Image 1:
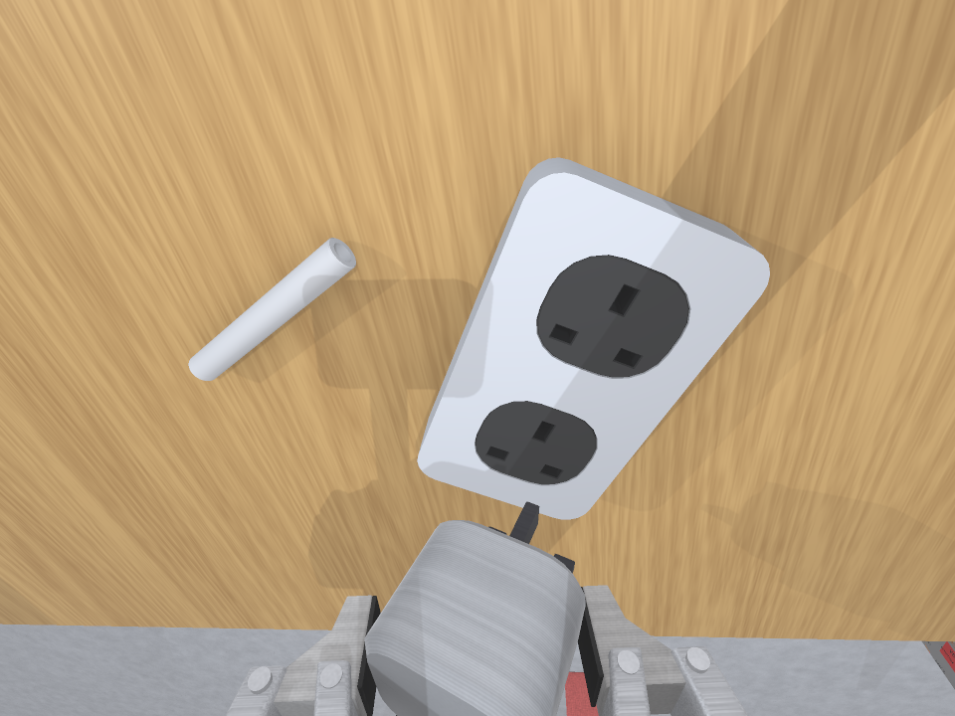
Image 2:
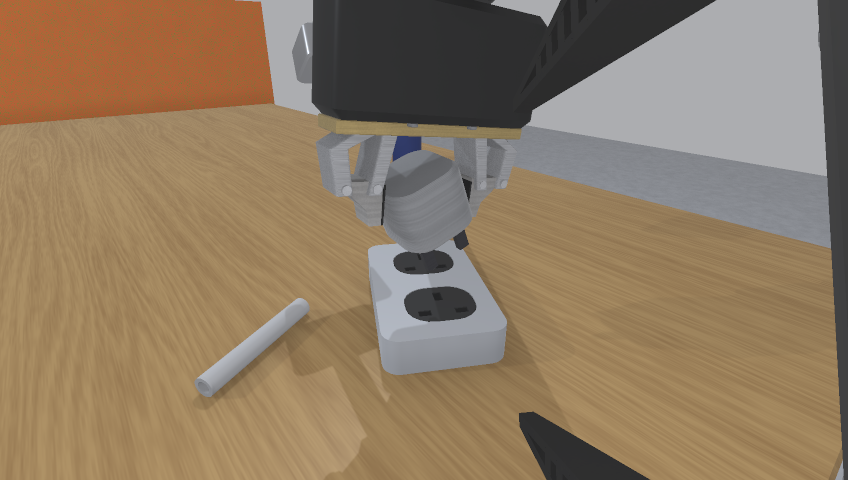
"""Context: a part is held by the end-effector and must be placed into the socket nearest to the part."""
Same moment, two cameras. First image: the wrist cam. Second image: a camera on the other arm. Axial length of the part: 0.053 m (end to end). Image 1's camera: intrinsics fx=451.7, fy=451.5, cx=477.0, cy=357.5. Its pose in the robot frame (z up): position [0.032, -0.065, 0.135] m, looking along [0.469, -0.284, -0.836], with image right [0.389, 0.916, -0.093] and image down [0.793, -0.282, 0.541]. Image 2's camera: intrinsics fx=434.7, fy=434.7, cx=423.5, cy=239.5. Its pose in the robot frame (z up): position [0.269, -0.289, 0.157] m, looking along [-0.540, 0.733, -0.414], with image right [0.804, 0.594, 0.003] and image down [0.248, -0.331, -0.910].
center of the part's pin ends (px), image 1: (531, 527)
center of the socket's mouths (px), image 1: (535, 446)
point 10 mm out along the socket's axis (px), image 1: (535, 466)
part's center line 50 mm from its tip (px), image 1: (449, 707)
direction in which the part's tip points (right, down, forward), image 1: [0.45, -0.52, 0.73]
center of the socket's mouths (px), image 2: (439, 302)
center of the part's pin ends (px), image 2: (438, 250)
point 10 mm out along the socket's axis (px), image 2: (440, 288)
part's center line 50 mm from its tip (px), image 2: (411, 176)
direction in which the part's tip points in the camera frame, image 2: [0.29, 0.76, 0.58]
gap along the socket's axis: 35 mm
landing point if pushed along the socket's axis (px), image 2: (437, 302)
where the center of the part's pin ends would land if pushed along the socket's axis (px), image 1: (531, 444)

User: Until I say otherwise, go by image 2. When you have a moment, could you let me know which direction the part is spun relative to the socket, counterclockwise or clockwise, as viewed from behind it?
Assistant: Counterclockwise

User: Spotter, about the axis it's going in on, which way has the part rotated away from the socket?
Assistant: Counterclockwise

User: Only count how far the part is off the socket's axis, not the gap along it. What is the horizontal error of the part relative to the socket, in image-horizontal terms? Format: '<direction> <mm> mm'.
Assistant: left 2 mm

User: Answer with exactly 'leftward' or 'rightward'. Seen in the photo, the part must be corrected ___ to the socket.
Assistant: rightward

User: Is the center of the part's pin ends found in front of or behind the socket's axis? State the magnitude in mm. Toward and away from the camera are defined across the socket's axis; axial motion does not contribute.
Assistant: 0 mm

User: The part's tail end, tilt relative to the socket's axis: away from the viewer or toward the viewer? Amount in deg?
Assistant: toward, 13.7 deg

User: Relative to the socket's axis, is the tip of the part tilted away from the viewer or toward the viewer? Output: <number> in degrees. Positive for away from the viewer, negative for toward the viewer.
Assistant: 13.7

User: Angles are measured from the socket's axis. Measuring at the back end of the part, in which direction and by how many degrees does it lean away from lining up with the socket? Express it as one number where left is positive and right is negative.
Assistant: +16.5°

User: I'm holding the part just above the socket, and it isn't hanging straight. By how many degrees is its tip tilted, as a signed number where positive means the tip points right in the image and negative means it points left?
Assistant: 16.5°
